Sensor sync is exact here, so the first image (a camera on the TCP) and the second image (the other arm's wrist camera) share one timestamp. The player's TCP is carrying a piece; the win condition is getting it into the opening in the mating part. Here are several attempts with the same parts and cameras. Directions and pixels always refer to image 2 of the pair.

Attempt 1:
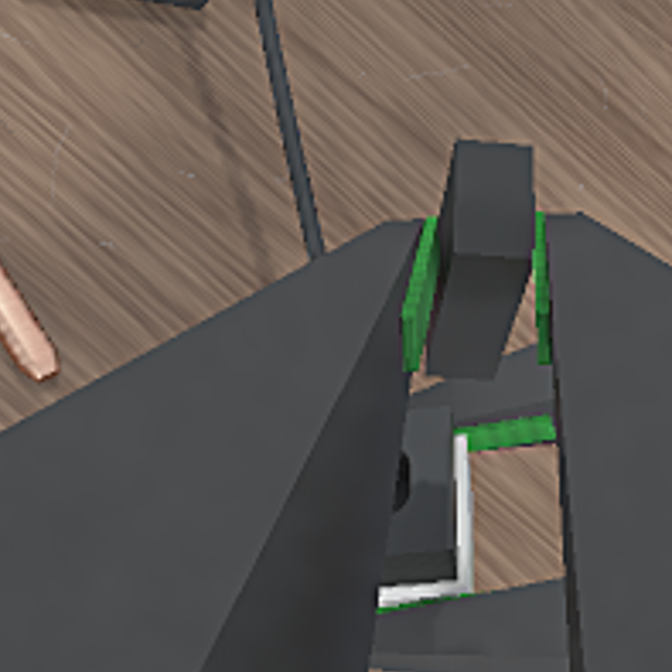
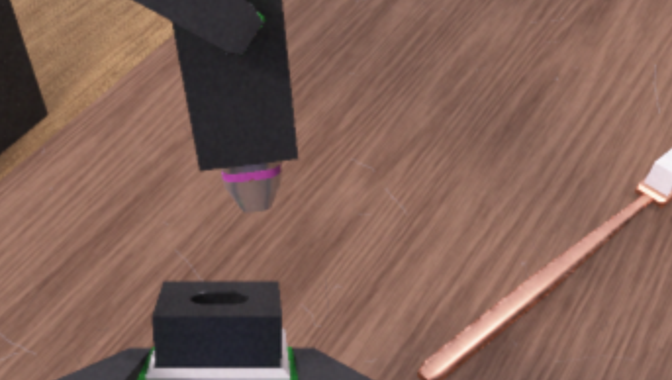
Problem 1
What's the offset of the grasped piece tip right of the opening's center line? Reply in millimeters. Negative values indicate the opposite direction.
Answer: 6.4
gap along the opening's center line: 18.6 mm

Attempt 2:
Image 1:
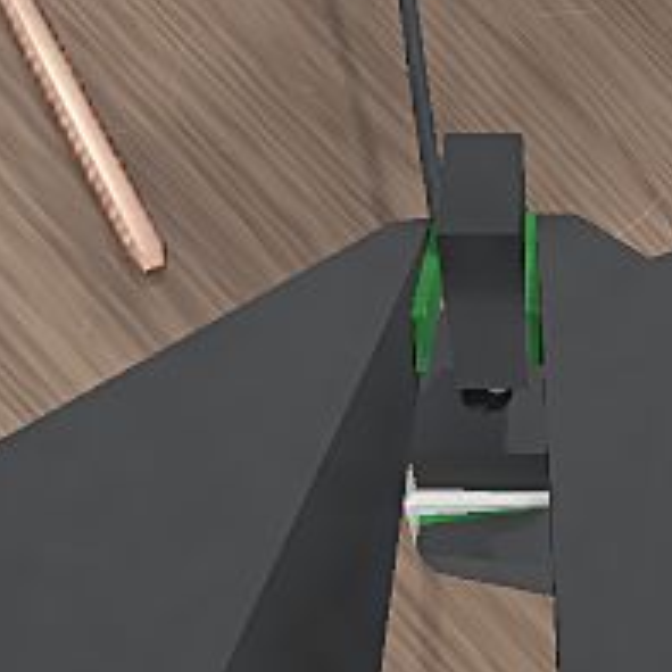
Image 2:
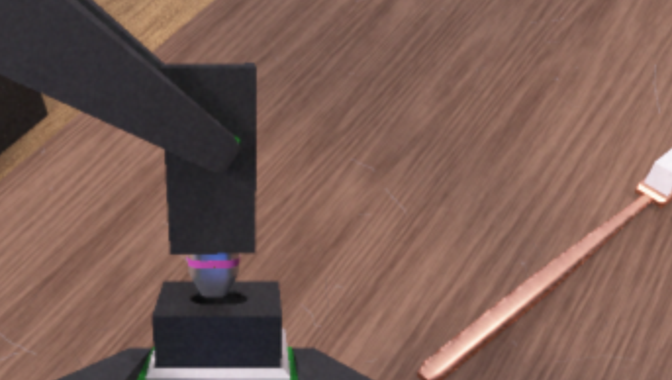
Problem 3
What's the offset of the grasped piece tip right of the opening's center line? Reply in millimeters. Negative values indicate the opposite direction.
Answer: -0.8
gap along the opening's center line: 1.3 mm

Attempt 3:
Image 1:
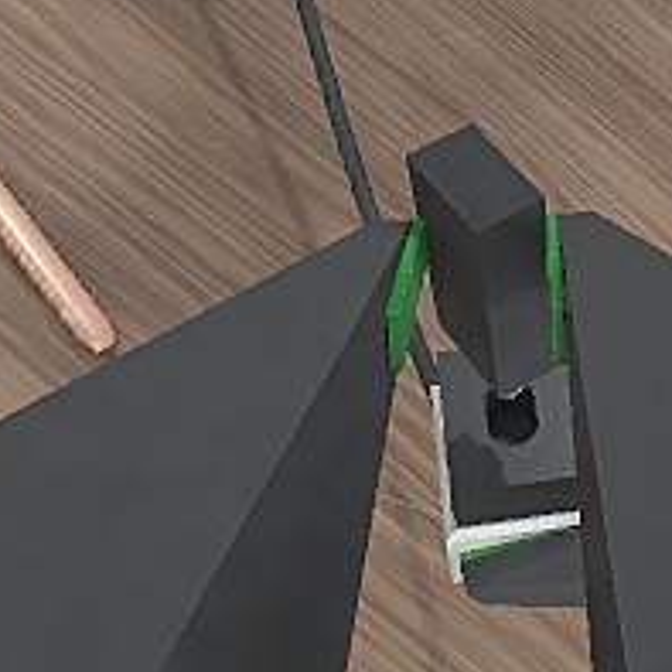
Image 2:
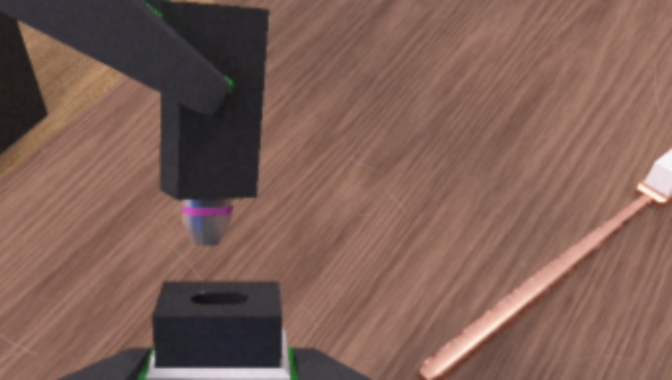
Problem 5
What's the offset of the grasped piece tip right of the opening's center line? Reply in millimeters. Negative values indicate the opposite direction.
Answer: -2.1
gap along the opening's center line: 9.7 mm

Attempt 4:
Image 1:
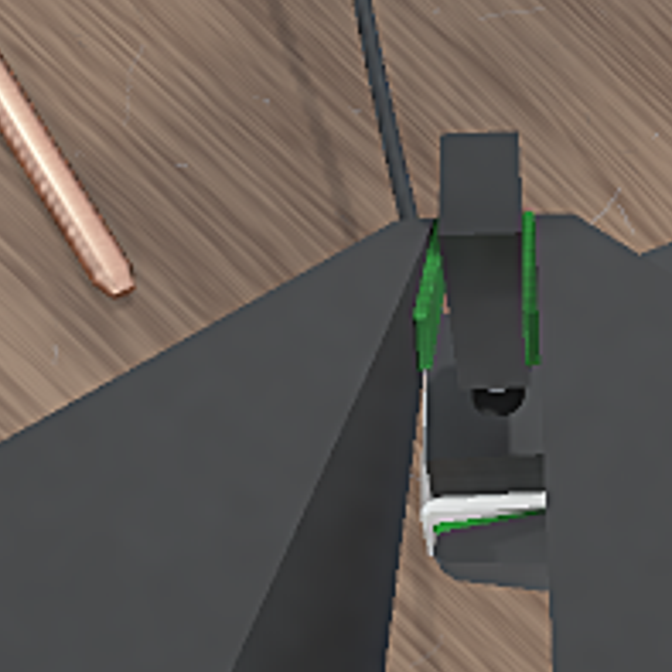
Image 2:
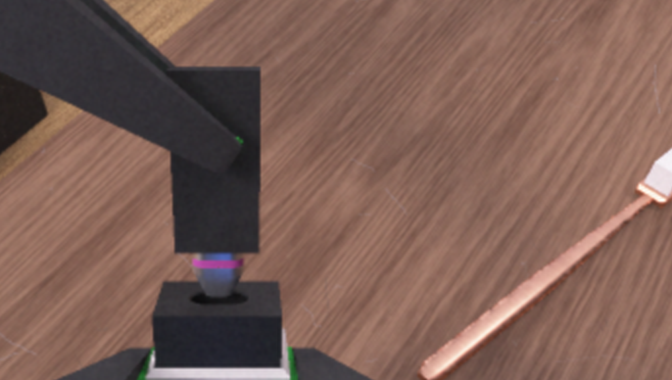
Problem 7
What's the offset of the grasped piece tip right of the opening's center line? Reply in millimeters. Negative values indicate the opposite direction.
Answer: 0.0
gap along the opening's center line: 0.7 mm

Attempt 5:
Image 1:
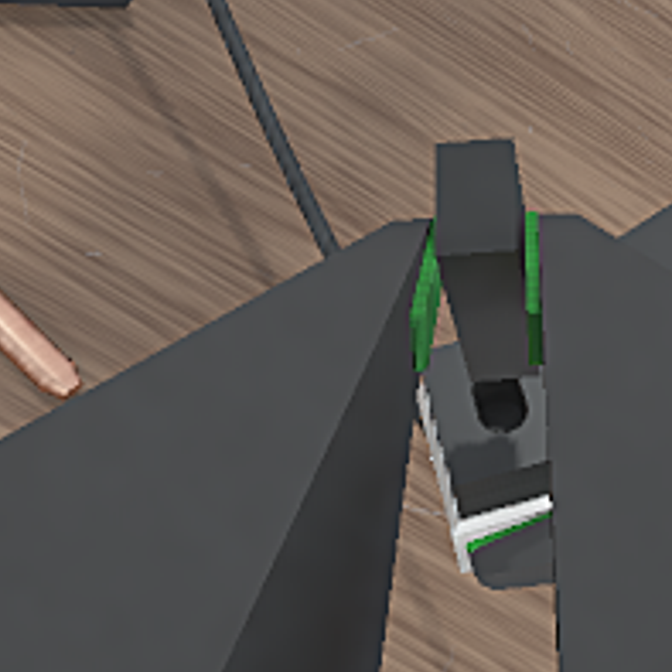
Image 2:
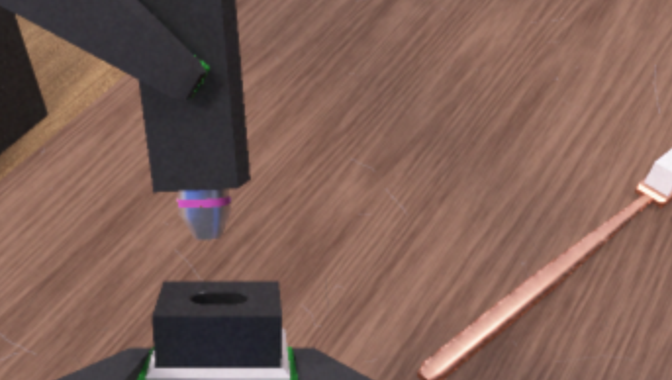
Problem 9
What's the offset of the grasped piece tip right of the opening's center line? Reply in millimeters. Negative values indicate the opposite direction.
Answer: -1.7
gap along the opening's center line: 11.5 mm

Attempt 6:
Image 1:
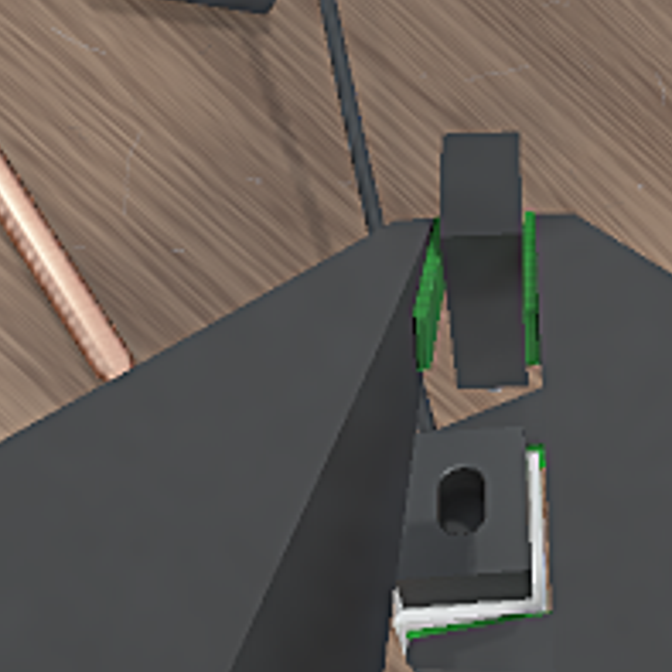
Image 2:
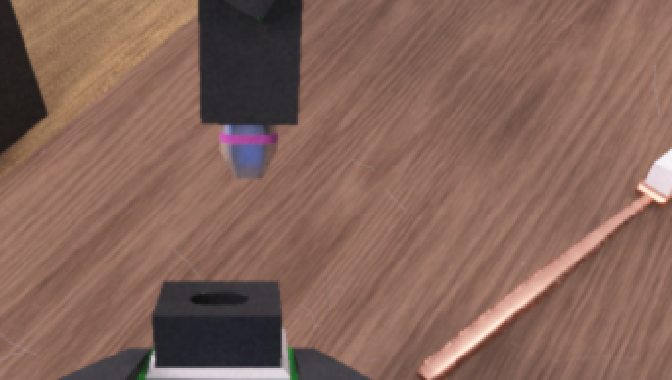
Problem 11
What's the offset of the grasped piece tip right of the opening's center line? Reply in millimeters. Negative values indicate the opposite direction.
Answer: 5.2
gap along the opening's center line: 22.6 mm
